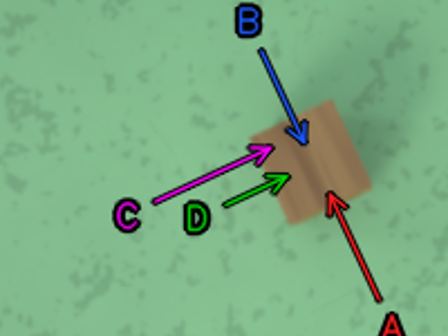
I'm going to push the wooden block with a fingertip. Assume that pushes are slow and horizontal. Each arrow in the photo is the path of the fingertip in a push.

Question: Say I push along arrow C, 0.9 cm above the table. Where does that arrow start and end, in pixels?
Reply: From (154, 201) to (270, 148)

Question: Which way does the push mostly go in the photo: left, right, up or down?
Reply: right

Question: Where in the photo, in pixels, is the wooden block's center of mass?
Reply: (313, 165)

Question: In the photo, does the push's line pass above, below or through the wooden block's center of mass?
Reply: Above it

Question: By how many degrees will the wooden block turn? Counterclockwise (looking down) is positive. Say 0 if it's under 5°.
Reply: -25
